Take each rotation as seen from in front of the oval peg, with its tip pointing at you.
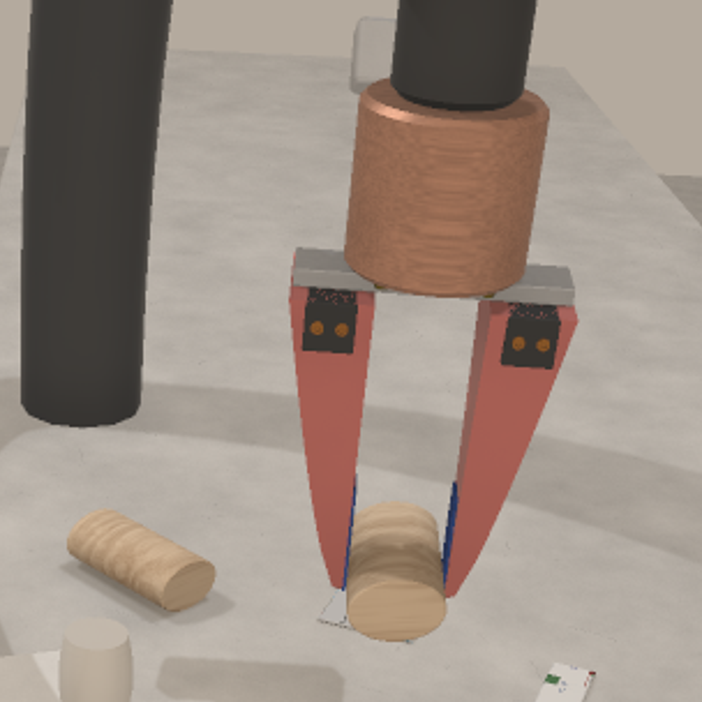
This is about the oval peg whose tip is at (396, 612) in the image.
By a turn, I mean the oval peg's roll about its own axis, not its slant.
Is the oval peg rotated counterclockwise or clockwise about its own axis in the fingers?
Counterclockwise
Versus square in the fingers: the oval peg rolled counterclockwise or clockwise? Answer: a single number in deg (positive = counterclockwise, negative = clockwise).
9
